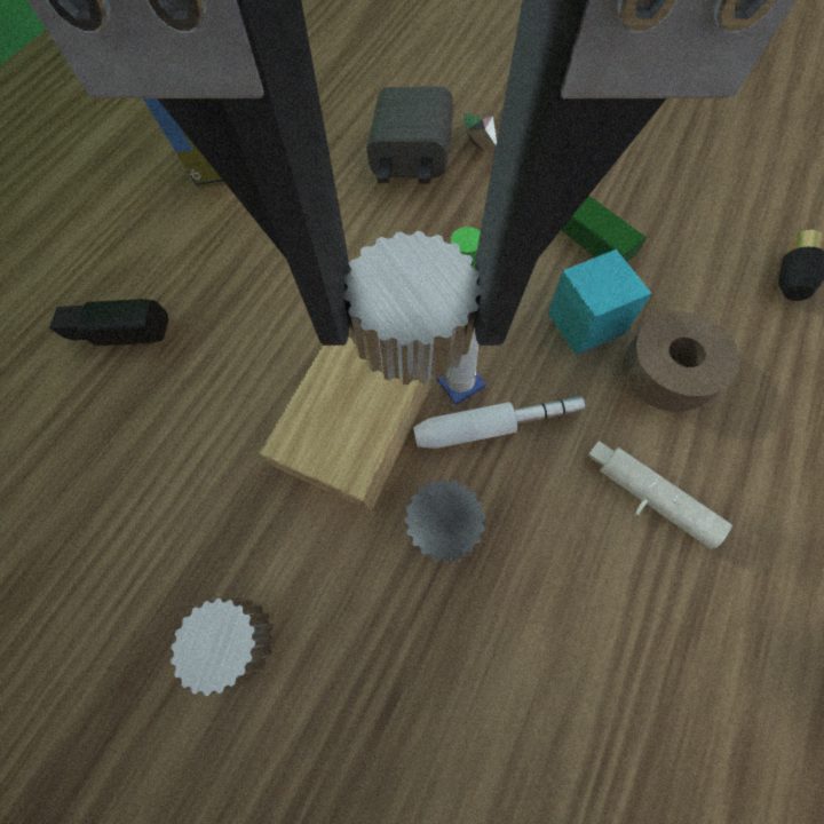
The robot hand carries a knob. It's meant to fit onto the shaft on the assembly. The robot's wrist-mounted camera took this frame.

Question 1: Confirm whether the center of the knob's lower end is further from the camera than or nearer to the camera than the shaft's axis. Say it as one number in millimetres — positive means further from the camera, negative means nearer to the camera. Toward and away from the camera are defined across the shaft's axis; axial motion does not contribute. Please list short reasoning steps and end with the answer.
Bottom at (412, 331), shaft at (467, 239)
Gap along the axis ≈ 1.3 mm
Pushed straight on, it lands at (412, 334)
Its miss has a component of 91.6 px nearer to the camera
Scale that way ≈ 3.17 px/mm
Offset = 91.6 / 3.17 = 28.9 mm
Answer: -28.9
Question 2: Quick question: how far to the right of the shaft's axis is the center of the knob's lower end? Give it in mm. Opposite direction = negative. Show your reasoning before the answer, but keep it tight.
Bottom at (412, 331), shaft at (467, 239)
Gap along the axis ≈ 1.3 mm
Pushed straight on, it lands at (412, 334)
Its miss has a component of 57.2 px to the left
Scale that way ≈ 3.92 px/mm
Offset = 57.2 / 3.92 = 14.6 mm
Answer: -14.6
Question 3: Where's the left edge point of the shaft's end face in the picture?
(450, 240)
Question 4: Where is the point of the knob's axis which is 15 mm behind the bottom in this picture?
(412, 291)
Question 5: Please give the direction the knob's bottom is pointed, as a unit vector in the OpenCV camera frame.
[0.00, 0.39, 0.92]
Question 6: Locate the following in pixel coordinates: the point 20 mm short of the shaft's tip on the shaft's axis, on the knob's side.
(470, 173)
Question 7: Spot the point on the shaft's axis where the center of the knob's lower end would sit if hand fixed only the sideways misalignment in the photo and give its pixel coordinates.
(467, 235)
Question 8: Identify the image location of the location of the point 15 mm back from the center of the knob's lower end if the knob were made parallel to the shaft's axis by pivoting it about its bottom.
(406, 291)
